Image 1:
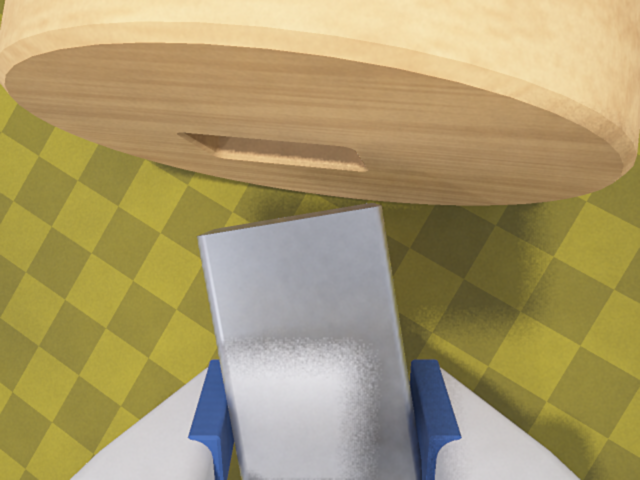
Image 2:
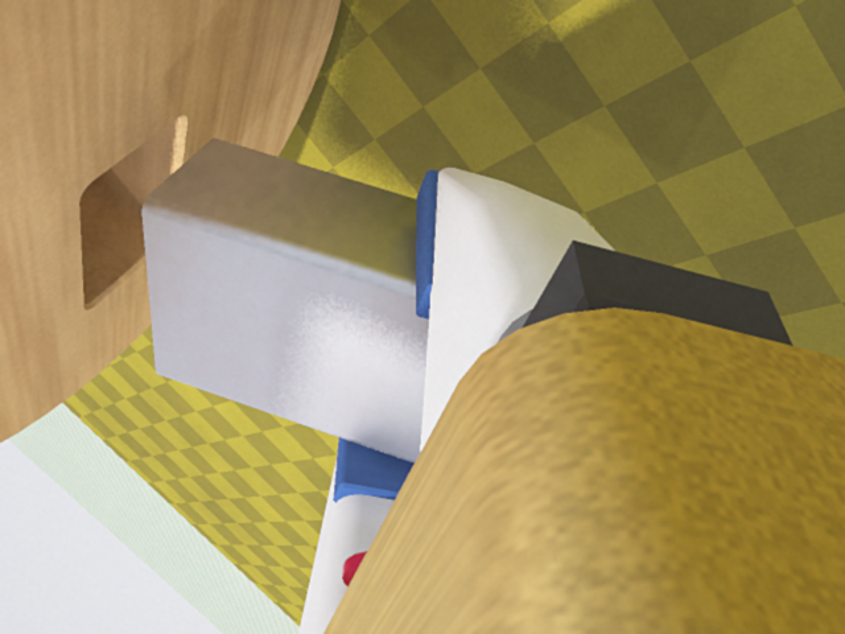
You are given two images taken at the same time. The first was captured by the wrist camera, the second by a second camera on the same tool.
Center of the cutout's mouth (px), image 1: (276, 153)
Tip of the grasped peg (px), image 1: (291, 218)
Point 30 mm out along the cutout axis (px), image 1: (255, 301)
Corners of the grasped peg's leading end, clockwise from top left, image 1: (194, 236), (214, 228), (372, 202), (382, 205)
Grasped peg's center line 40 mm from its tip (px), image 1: (325, 418)
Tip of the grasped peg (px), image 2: (186, 259)
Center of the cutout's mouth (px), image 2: (133, 218)
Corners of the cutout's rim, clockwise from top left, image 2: (82, 191), (185, 115), (171, 238), (87, 310)
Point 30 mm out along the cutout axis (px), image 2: (281, 328)
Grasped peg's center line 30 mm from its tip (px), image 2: (369, 319)
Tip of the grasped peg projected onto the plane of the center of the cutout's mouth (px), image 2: (119, 209)
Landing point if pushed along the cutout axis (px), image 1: (300, 151)

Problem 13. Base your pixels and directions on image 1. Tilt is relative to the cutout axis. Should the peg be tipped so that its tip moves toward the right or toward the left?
Its tip should move toward the right.

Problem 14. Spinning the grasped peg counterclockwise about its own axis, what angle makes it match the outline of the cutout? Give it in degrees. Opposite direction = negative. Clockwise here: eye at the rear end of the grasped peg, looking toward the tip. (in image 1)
12

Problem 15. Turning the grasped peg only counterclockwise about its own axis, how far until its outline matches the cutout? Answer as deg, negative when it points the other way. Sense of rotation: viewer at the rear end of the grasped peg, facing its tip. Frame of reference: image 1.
12

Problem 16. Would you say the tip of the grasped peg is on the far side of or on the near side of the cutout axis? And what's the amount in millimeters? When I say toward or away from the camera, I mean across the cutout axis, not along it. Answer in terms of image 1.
Near side, 5 mm

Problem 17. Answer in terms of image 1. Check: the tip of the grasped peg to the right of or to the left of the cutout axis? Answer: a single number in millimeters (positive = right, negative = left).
5

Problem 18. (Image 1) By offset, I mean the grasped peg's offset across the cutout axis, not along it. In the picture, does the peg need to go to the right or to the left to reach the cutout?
It needs to go to the left.

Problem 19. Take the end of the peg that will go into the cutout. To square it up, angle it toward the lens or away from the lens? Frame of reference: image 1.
Away from the lens

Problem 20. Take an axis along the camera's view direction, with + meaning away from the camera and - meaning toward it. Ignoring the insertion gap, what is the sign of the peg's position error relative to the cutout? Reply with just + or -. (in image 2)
-
